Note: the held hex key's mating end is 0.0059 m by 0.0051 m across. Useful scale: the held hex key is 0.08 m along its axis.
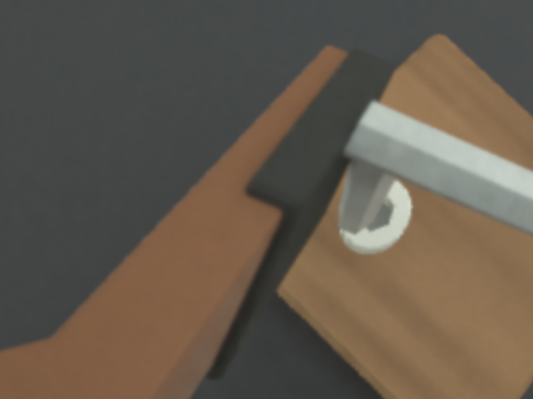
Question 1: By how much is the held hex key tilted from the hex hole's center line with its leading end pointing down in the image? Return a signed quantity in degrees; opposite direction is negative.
-2
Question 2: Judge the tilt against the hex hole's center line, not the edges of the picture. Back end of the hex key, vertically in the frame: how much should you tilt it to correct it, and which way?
2°, up
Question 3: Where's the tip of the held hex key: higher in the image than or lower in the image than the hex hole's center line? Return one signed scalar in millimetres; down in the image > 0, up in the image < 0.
+3
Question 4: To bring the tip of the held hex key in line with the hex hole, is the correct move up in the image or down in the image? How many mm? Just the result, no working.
up, 3 mm
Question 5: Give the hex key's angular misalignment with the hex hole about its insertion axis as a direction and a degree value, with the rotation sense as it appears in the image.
anticlockwise 18 deg
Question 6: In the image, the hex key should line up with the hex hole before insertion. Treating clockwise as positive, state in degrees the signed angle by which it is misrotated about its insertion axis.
-18°
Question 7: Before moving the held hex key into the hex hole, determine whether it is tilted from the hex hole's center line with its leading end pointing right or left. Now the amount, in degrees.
left, 1°
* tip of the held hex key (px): (355, 215)
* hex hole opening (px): (376, 212)
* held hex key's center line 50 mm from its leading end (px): (371, 175)
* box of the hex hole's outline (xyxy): [358, 194, 393, 230]
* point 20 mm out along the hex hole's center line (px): (381, 195)
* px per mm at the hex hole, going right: 5.8
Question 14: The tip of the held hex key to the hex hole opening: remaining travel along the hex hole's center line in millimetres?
Unclear when looking along the axis: about 1 to 22 mm. A look from the side would settle it.
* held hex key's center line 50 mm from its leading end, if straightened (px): (366, 160)
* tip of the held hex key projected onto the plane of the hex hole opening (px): (353, 227)
